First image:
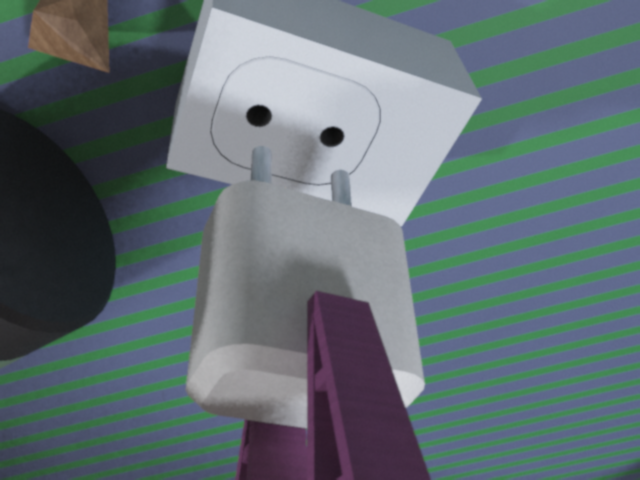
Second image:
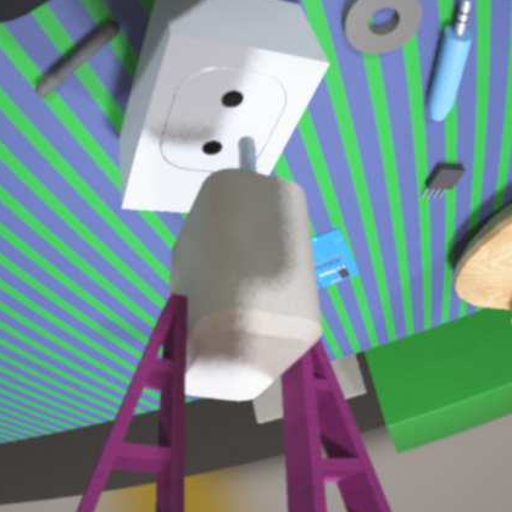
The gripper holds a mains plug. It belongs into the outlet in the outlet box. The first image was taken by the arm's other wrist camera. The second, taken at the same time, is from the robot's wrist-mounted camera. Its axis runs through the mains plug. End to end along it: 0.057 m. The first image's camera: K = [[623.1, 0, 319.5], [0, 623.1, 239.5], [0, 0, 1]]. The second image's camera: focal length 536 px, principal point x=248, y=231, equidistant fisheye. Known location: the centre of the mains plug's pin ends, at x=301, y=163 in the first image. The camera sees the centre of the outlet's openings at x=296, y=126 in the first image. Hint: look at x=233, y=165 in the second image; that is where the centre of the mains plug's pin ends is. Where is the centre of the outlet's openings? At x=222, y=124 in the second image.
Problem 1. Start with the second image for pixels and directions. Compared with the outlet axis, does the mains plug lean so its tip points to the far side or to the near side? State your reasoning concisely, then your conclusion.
If it were straight, the mains plug would be seen about 49° from end-on
It's seen about 45° from end-on
Its tail end leans 49 - 45 = 4° to the near side, so its tip points to the far side
=> far side
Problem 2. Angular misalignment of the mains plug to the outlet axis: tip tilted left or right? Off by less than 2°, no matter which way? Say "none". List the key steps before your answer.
Tip at x=233, y=165
50 mm back along its center line: x=236, y=338
If it were straight, that would be at x=273, y=340
The difference has a component of 35.2 px left
At about 4.78 px/mm, that's 35.2 / 4.78 = 7.4 mm
Its tail end leans asin(7.4 / 50) = 9° that way, so its tip points right
=> right
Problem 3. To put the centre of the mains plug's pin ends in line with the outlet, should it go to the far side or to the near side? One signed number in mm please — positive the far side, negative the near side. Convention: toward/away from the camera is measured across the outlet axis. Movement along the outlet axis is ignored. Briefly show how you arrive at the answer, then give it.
The second image: tip at x=233, y=165, outlet at x=222, y=124
The first image: tip at x=301, y=163, outlet at x=296, y=126
Let g be the gap along the axis, d the offset away from the second image's camera, and s the offset to the right in the second image
s ≈ 0.5 mm
In the second image it looks 11.3 mm out along the axis: 0.7 g + 0.72 d = 11.3
In the first image it looks 0.3 mm across the axis (right is positive): 1.0 d - 0.02 s = 0.3
Solving: g = 15.8 mm, d = 0.3 mm
=> -0.3
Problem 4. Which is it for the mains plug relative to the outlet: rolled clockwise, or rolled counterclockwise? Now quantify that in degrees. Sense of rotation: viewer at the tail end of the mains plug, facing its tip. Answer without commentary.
clockwise, 2°
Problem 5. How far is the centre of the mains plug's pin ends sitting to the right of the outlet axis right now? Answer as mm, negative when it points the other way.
0.5
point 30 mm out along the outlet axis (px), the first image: x=305, y=205
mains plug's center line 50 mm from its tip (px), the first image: x=305, y=366
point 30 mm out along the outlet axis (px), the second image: x=240, y=207
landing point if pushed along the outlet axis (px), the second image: x=223, y=124
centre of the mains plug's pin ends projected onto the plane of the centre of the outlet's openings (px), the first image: x=297, y=124
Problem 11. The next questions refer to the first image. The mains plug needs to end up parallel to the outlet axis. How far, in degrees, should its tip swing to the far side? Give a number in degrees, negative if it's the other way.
9
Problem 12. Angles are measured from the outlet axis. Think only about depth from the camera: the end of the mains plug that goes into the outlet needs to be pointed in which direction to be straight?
Away from the camera
